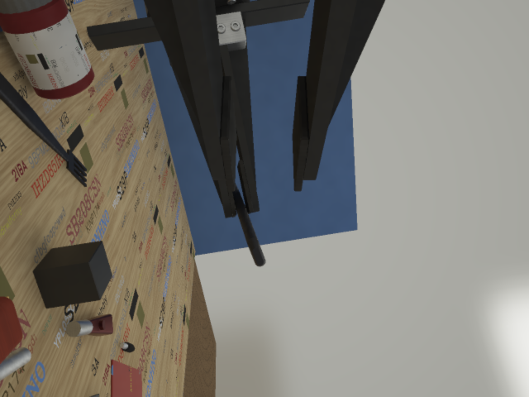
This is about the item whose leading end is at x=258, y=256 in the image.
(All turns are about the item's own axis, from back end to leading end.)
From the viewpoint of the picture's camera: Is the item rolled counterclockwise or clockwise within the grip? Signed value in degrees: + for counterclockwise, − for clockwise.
10
